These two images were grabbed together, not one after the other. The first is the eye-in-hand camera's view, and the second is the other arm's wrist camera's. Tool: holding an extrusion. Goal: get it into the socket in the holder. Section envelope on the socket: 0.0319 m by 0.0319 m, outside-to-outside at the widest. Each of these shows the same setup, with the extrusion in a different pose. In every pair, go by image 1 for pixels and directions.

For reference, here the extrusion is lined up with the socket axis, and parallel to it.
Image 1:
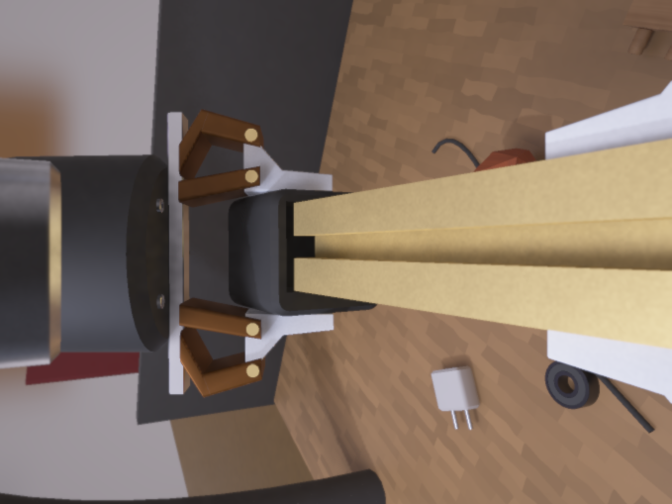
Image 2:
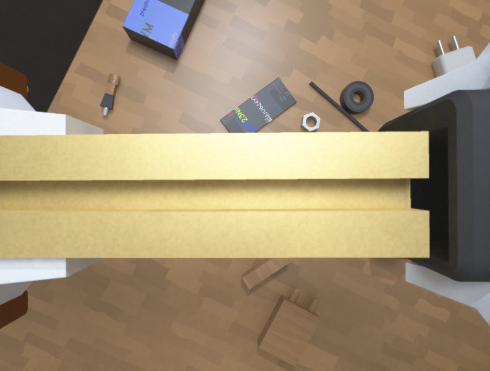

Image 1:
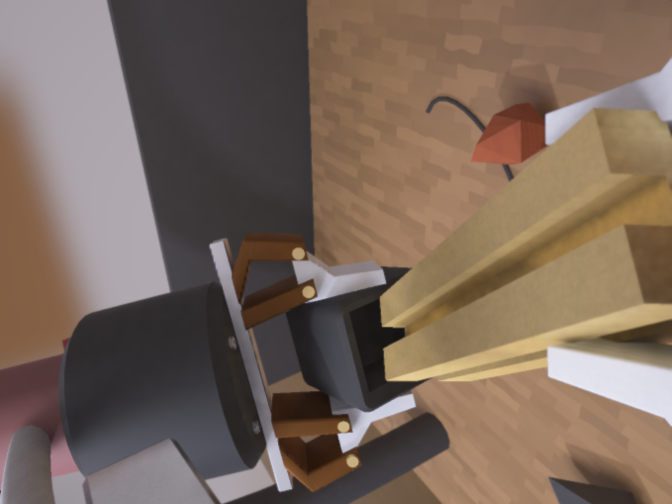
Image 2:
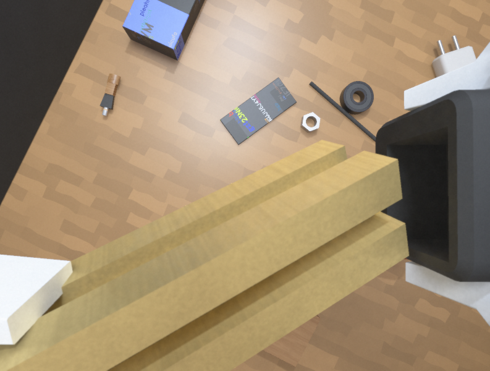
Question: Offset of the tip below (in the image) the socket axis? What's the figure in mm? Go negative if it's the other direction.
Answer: -2
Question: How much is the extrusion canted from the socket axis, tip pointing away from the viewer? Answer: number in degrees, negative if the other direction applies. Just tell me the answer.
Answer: 26
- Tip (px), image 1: x=423, y=338

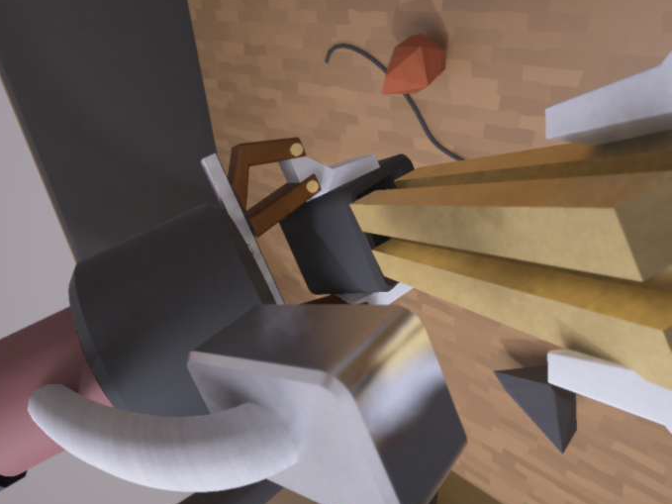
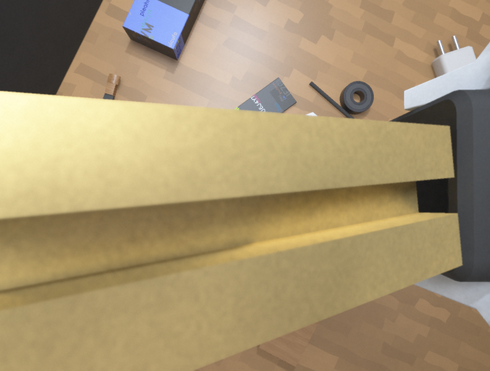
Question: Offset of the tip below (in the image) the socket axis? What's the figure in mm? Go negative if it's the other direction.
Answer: 2
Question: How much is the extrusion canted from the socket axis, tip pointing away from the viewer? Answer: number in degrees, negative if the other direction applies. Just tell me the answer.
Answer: 32
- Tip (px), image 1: x=401, y=221
